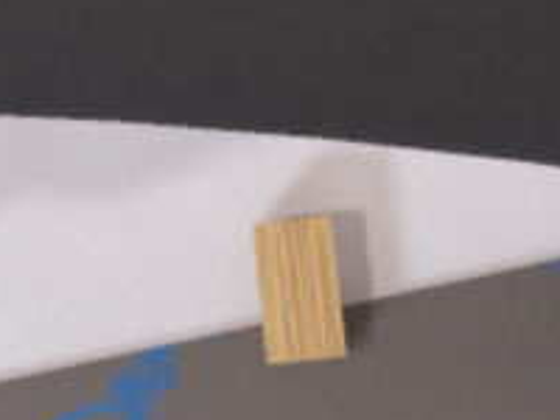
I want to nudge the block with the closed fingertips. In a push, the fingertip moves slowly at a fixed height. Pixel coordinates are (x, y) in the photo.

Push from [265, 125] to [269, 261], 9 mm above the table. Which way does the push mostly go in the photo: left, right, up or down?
down

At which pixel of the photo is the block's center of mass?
[298, 291]

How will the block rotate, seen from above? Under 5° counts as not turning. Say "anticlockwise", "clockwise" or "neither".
anticlockwise
